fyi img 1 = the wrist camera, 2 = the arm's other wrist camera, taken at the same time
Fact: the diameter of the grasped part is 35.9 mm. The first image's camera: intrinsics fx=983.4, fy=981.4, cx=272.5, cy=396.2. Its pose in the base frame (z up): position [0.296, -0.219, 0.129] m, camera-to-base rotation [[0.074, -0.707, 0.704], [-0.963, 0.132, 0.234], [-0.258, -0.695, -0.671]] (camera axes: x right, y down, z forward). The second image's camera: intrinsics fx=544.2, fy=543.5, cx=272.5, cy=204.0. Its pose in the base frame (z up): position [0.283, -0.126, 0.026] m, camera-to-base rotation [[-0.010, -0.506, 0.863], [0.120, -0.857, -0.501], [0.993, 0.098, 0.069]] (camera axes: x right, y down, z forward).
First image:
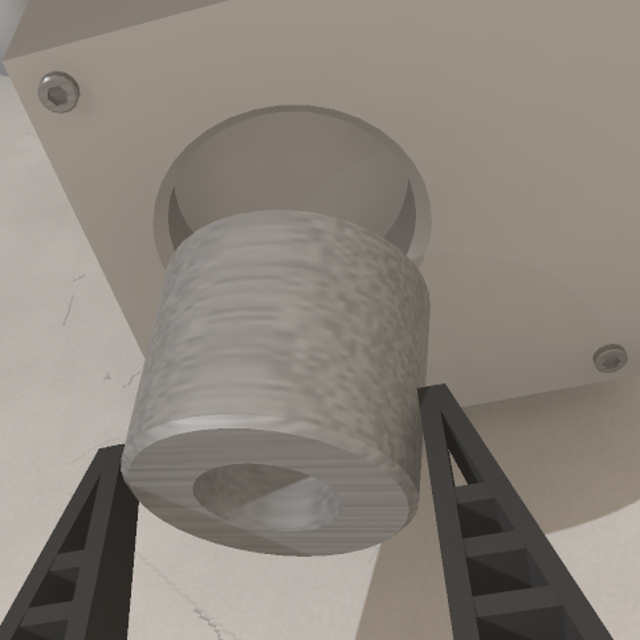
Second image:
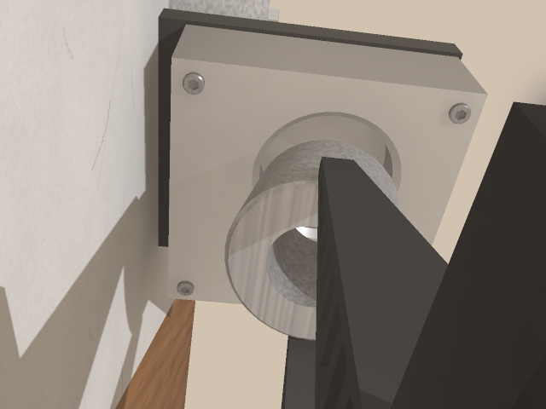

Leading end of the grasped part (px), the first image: [296, 301]
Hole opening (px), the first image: [292, 232]
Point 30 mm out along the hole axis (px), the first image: [295, 372]
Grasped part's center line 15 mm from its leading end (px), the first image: [282, 394]
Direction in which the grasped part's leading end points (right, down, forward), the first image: [0.13, -0.84, 0.52]
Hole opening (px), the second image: [326, 180]
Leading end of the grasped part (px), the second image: [325, 210]
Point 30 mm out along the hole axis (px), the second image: [337, 251]
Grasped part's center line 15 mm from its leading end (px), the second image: [318, 235]
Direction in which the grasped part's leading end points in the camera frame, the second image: [0.18, -0.37, 0.91]
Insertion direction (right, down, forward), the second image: [0.00, -0.57, 0.82]
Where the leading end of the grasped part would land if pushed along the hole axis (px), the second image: [320, 179]
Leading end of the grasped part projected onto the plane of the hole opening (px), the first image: [294, 241]
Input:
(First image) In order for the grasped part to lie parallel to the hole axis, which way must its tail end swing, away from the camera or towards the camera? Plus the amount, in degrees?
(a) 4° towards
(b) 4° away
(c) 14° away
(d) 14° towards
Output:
d
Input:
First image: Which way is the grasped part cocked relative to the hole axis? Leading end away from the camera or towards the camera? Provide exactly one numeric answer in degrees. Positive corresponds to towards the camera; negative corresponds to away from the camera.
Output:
14
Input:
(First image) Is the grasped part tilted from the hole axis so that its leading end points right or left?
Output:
Right
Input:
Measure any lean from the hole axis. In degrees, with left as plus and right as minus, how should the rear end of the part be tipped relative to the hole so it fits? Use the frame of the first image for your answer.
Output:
-8°
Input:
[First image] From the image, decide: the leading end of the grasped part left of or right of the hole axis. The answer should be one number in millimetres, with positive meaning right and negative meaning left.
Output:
0.3
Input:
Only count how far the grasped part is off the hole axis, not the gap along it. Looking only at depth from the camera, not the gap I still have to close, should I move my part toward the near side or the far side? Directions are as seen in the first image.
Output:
Toward the near side.
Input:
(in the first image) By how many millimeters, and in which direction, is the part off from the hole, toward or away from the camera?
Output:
1.4 mm away from the camera
